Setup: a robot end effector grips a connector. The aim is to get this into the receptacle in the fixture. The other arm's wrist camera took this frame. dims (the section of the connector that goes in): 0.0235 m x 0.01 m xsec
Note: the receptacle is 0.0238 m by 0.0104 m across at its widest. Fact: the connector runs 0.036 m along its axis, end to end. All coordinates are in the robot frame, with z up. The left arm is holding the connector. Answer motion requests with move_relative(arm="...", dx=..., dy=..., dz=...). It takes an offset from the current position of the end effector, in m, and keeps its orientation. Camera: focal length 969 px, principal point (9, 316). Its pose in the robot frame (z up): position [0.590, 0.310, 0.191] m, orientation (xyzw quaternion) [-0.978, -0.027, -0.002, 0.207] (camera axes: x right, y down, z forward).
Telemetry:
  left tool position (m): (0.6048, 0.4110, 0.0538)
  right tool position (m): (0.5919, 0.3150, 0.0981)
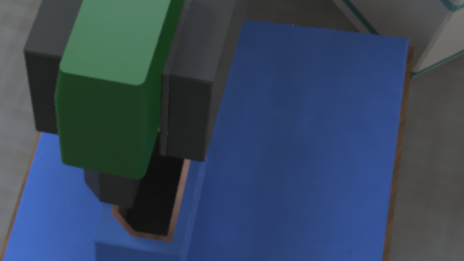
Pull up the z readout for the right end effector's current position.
0.0981

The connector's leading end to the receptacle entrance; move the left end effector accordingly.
move_relative(arm="left", dx=0.0070, dy=-0.0009, dz=-0.0079)
